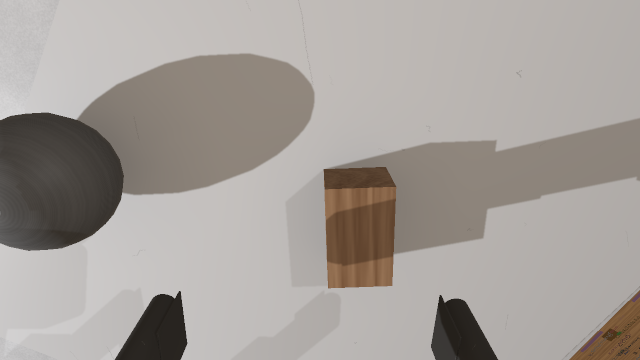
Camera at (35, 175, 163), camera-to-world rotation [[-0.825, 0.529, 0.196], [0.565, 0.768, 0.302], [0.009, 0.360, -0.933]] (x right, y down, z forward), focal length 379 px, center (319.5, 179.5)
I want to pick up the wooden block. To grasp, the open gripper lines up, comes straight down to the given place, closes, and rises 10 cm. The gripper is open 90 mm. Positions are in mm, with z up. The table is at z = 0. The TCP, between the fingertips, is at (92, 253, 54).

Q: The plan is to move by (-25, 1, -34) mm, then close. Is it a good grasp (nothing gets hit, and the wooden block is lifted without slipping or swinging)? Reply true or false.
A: true
